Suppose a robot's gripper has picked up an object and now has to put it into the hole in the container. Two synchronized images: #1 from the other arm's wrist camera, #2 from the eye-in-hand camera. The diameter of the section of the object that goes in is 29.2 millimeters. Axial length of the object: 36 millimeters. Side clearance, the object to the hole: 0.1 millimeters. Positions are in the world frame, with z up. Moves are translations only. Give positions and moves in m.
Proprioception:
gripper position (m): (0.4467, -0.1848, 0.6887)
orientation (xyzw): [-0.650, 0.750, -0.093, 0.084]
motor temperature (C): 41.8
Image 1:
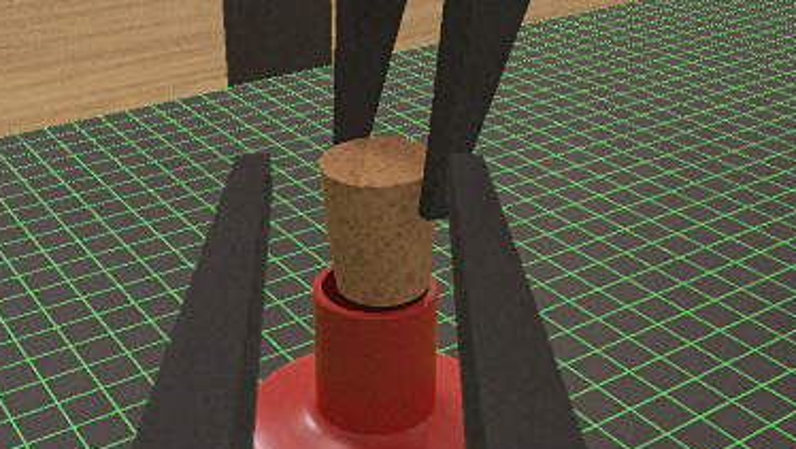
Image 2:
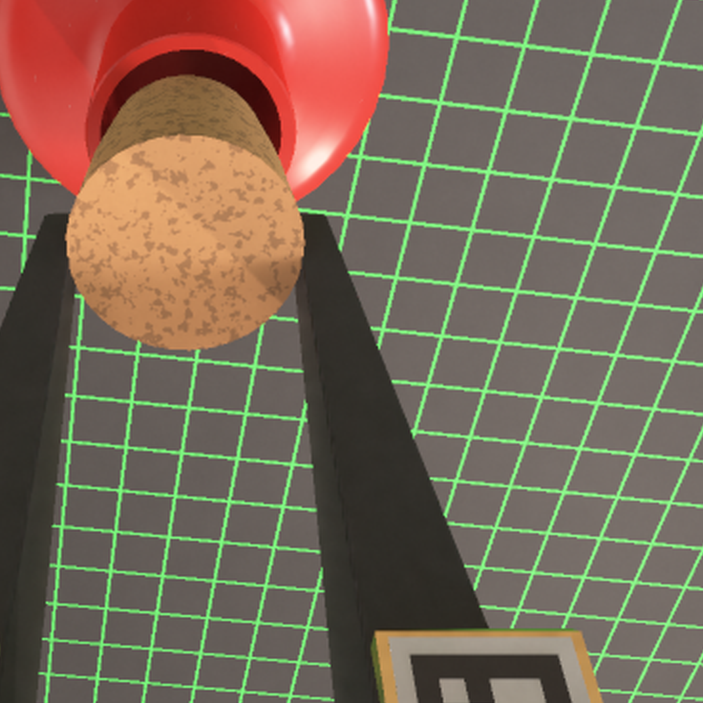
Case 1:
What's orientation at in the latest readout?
[-0.650, 0.750, -0.093, 0.084]
